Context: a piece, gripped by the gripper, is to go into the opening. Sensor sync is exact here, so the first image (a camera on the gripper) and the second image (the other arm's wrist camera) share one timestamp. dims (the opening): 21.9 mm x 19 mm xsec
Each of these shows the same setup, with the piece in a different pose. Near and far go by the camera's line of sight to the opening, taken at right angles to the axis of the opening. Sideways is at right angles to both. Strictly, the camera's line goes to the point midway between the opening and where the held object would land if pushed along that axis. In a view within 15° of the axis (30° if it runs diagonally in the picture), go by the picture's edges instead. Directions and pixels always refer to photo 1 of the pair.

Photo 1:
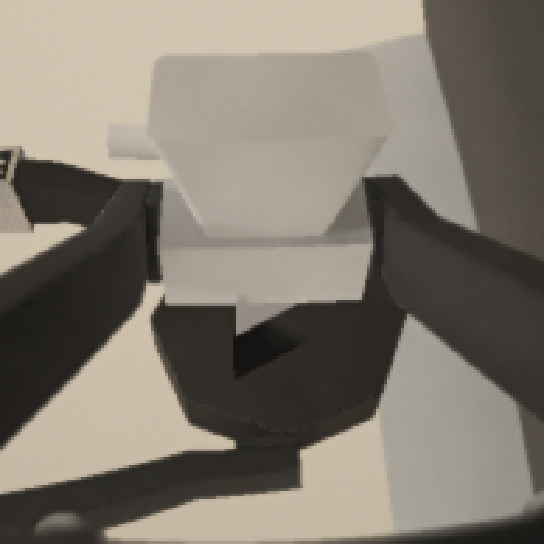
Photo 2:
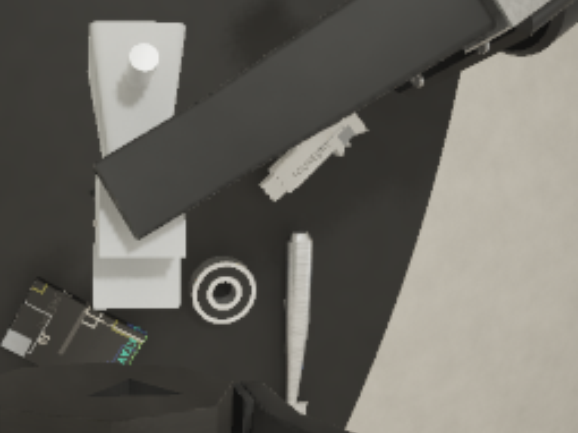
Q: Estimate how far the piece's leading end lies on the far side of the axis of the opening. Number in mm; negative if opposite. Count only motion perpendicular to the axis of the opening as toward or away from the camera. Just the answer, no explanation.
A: 0.0
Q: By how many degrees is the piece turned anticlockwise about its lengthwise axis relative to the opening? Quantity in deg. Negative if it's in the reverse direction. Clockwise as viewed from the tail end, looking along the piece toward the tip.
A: 0.0
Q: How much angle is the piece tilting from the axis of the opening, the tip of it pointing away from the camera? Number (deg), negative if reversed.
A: 0.0

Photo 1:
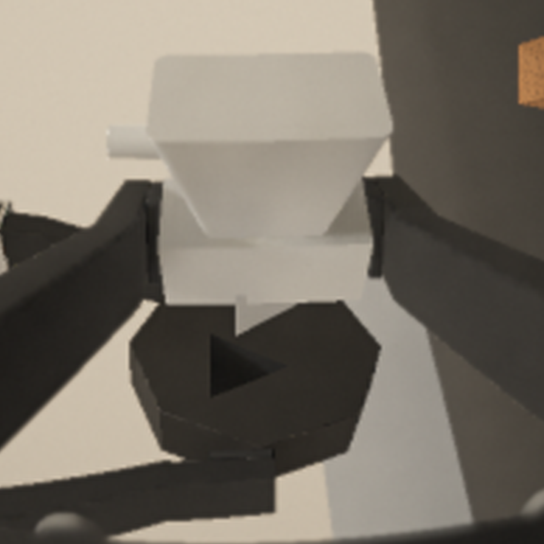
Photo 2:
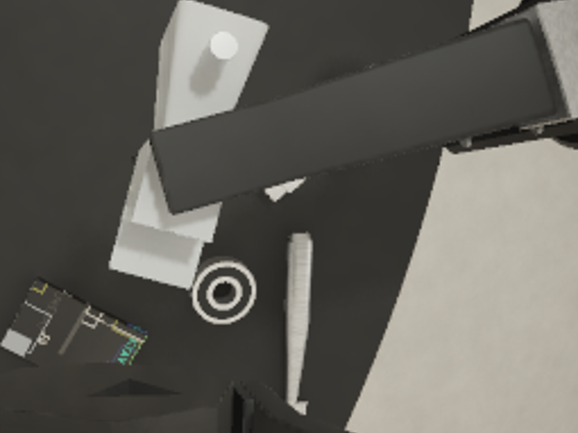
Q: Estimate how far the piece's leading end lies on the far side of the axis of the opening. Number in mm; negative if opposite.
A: -3.0
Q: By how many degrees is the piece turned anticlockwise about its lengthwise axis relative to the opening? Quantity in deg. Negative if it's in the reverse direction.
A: 0.0
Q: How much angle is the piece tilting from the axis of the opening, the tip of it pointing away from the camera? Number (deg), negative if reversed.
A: 15.6

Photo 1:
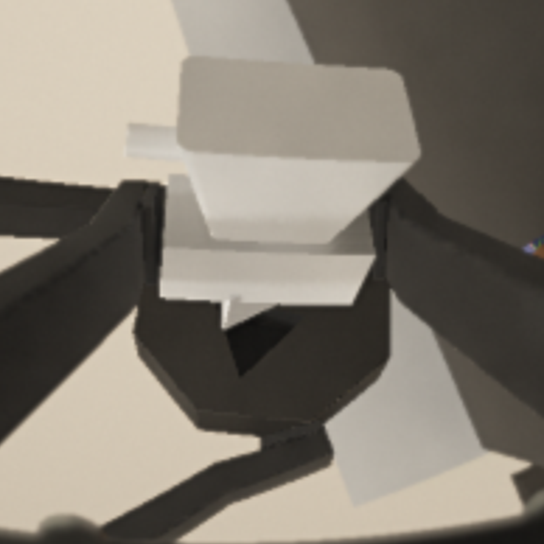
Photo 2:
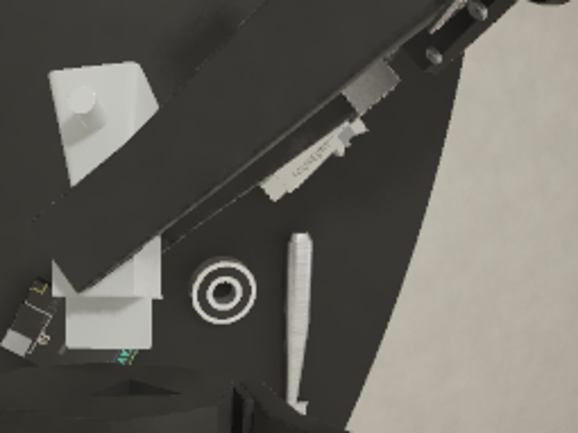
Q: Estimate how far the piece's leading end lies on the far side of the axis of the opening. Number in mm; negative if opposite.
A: 4.4
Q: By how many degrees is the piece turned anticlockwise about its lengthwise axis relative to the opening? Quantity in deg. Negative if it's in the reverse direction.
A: -15.6
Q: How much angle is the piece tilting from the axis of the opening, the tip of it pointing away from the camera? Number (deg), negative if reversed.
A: -2.3

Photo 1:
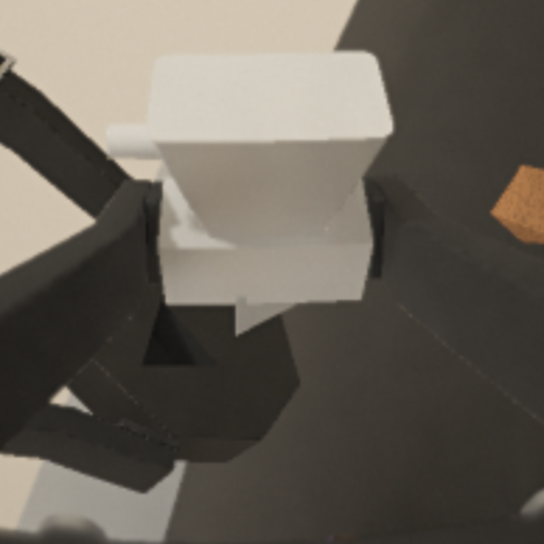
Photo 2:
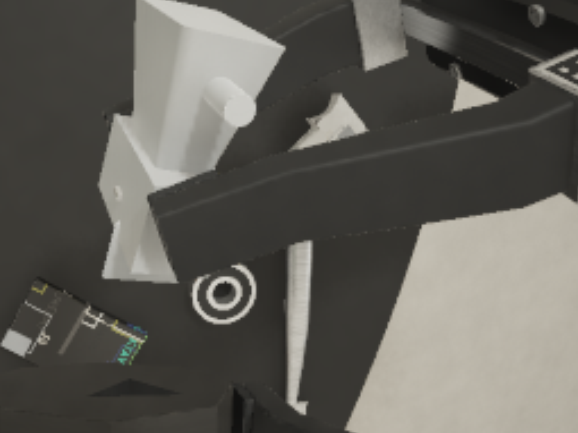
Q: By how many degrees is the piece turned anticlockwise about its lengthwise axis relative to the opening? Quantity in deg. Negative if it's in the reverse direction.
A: 11.4
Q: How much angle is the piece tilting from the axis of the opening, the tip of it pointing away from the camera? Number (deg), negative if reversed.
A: 25.6

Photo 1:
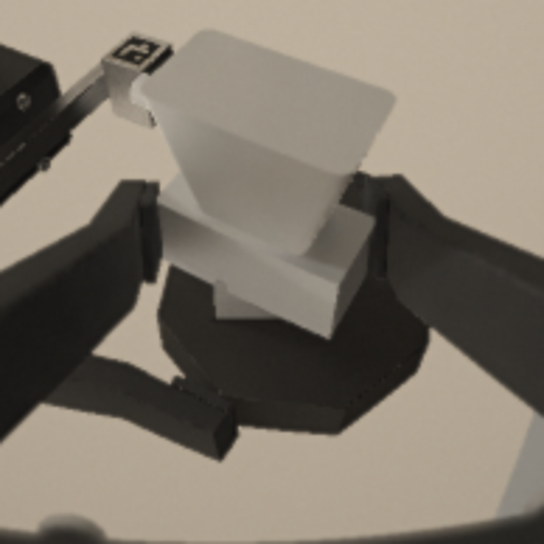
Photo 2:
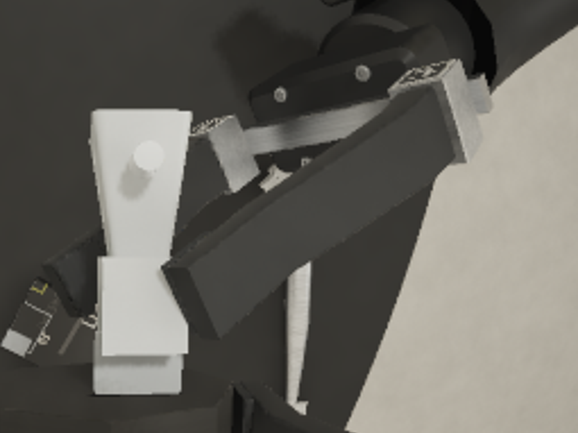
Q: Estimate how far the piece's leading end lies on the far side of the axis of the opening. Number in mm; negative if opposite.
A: -0.4
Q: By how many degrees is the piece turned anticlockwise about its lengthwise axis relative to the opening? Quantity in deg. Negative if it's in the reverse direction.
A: 0.0
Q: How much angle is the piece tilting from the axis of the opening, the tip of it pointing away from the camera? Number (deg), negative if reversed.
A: 0.0
